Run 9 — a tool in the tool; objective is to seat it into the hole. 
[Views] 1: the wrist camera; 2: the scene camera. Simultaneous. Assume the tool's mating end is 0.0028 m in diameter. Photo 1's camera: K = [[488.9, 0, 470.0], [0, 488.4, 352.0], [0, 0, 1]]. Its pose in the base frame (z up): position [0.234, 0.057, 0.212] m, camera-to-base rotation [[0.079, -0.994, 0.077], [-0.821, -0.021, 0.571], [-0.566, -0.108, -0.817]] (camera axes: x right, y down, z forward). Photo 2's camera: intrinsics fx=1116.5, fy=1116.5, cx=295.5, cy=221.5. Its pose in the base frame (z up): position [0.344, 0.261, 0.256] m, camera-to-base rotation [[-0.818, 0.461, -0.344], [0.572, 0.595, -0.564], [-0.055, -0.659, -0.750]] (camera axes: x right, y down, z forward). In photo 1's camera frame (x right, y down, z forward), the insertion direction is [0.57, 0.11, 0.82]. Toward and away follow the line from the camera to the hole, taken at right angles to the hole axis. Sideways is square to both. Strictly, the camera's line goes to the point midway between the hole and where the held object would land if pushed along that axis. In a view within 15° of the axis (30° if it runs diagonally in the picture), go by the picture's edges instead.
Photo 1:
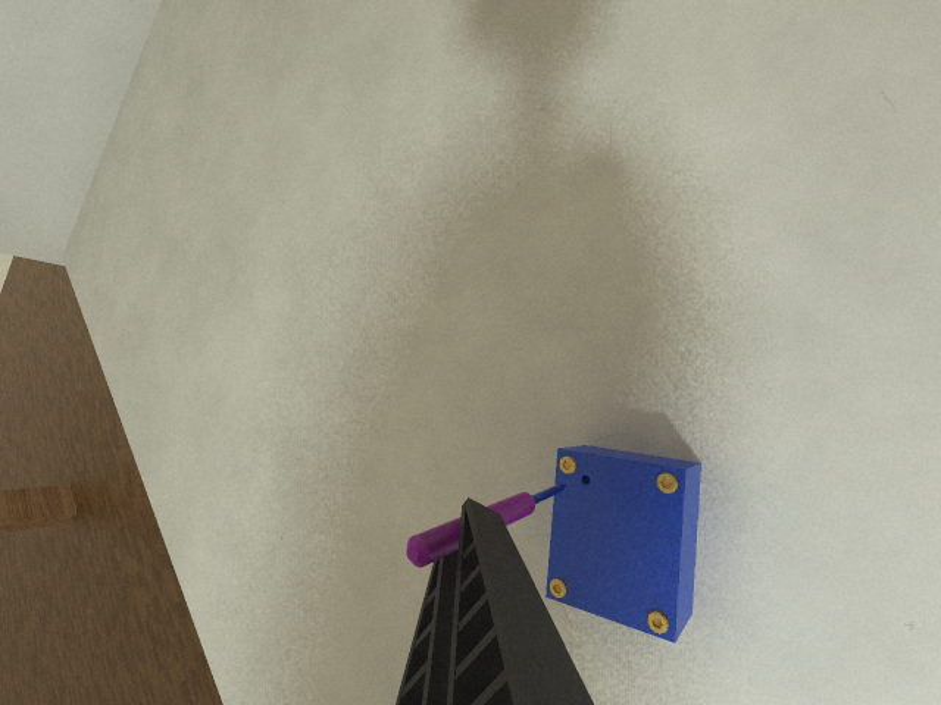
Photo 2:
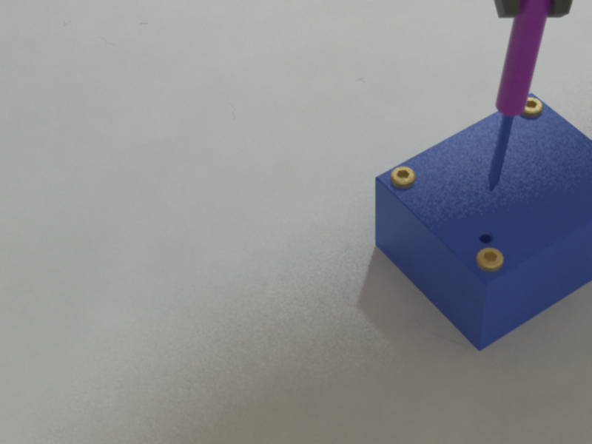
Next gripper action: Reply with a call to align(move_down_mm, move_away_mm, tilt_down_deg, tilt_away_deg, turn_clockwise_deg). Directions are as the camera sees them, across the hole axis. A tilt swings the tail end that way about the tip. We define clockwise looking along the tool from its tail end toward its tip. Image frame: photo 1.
align(0.0, 0.0, -4, -3, 0)
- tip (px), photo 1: (565, 485)
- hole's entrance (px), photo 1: (585, 479)
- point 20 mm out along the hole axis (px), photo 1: (563, 485)
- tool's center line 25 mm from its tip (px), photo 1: (530, 501)
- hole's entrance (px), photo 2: (485, 237)
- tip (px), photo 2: (491, 190)
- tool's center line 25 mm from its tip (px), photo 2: (507, 116)
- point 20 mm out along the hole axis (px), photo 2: (491, 185)
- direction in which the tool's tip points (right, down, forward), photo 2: [-0.03, 0.68, 0.73]
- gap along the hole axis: 18.0 mm
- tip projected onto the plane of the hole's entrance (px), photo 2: (485, 237)
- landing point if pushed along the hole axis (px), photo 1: (585, 480)
